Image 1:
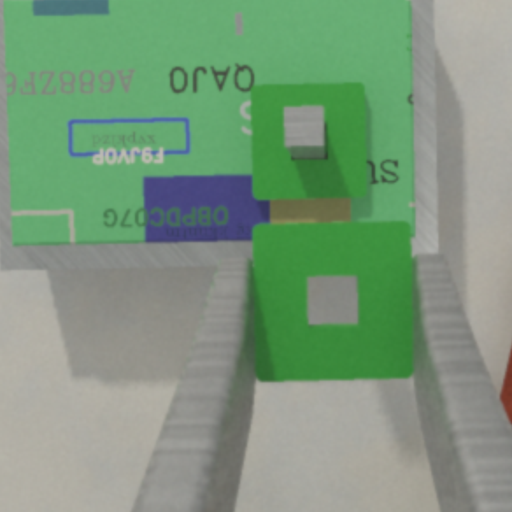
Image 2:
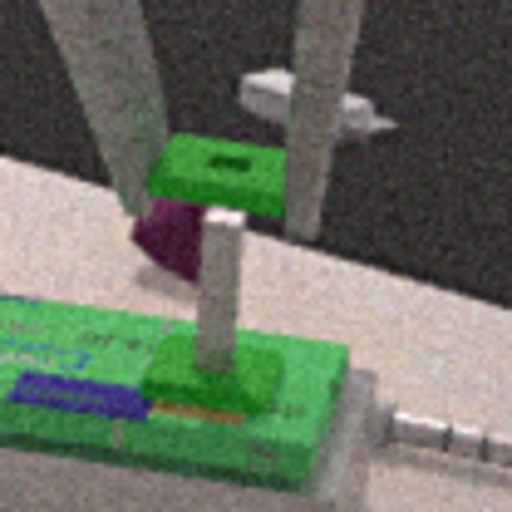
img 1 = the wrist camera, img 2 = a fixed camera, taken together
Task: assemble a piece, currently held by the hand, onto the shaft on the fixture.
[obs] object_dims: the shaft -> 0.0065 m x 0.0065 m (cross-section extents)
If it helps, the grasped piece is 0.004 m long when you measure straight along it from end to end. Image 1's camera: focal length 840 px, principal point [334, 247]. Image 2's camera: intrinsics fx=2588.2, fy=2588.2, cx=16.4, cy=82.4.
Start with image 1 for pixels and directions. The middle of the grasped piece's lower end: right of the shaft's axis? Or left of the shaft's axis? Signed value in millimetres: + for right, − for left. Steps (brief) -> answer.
Lower end at [332, 299], shaft at [303, 126]
Gap along the axis ≈ 15.3 mm
Pushed straight on, it lands at [332, 289]
Its miss has a component of 28.4 px right
Scale that way ≈ 5.95 px/mm
Offset = 28.4 / 5.95 = 4.8 mm
=> 4.8
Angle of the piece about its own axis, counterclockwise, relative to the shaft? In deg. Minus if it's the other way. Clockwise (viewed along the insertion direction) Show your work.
Across its lower end, its midline runs from [255, 300] to [409, 297]
Matched to the shaft, that would run from [255, 300] to [409, 297]
So it's rolled about 0°
=> 0
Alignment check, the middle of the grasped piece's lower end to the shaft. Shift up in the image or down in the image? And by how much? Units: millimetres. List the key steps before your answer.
Lower end at [332, 299], shaft at [303, 126]
Gap along the axis ≈ 15.3 mm
Pushed straight on, it lands at [332, 289]
Its miss has a component of 163.7 px down in the image
Scale that way ≈ 5.96 px/mm
Offset = 163.7 / 5.96 = 27.5 mm
=> Up, 27.5 mm
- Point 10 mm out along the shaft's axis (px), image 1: [301, 119]
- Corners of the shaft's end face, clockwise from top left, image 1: [283, 106], [323, 106], [323, 145], [284, 146]
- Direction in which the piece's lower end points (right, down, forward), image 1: [-0.03, -0.04, 1.00]
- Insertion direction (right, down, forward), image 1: [0.00, -0.04, 1.00]
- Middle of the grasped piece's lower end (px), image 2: [226, 185]
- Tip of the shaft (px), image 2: [225, 216]
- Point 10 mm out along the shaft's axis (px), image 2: [229, 164]
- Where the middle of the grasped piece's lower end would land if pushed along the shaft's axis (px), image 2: [219, 269]
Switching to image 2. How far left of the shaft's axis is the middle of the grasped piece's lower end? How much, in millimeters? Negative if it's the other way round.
0.2
